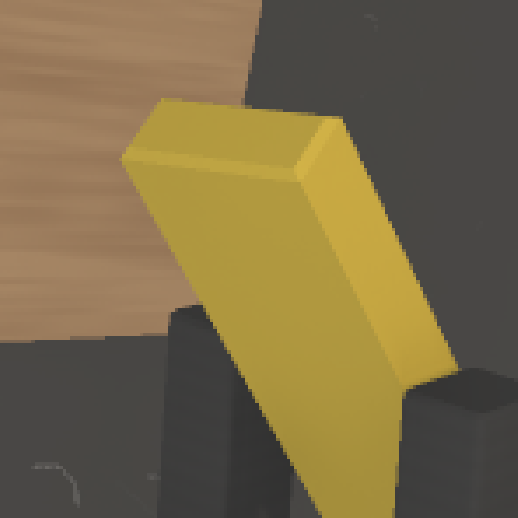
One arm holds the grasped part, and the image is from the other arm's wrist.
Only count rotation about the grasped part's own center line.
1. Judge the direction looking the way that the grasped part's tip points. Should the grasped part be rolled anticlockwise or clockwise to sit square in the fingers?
anticlockwise

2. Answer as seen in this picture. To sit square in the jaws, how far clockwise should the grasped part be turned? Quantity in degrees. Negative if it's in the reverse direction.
+7

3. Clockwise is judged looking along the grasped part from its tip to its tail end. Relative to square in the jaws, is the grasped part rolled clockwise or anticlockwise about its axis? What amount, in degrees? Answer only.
anticlockwise, 7°

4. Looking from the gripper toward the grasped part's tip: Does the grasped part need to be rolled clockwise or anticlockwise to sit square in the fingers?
anticlockwise
